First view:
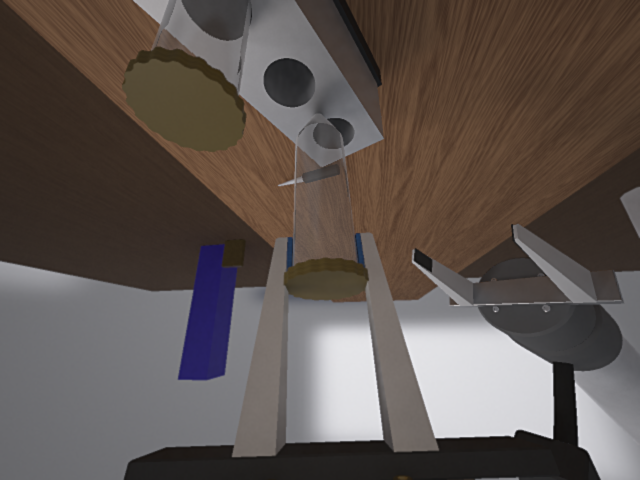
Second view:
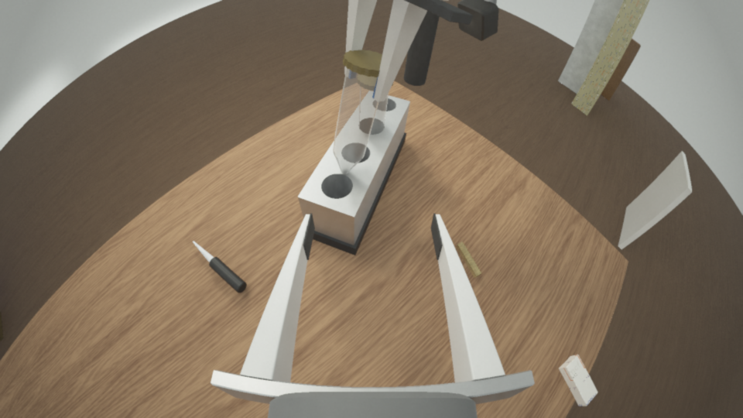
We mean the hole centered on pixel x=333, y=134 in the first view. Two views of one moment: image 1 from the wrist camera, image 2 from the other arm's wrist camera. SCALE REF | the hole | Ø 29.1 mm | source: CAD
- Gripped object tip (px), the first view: [318, 118]
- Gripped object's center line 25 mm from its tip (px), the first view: [319, 144]
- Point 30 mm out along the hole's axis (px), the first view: [334, 170]
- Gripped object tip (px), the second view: [344, 171]
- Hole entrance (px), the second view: [336, 185]
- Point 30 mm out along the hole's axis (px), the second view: [335, 163]
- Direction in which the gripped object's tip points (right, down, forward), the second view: [-0.21, 0.59, 0.78]
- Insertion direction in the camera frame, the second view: [-0.06, 0.54, 0.84]
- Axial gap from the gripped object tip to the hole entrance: 0.7 mm
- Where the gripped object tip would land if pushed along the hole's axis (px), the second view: [344, 171]
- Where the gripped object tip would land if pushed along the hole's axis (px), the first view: [318, 117]
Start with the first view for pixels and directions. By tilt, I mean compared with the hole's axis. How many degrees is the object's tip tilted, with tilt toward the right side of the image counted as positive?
-2°
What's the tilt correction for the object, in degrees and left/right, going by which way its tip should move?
2° right
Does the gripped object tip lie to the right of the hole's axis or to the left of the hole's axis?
Left
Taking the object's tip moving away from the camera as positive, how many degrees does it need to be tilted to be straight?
-9°
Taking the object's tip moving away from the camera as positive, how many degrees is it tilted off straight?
9°
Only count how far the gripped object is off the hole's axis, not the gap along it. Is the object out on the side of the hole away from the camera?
No
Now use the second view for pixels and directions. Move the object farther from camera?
No
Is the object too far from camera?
Yes
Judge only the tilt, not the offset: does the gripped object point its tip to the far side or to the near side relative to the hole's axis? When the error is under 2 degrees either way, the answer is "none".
Near side
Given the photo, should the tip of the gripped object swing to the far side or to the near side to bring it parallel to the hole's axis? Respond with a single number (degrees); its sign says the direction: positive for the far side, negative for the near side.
3
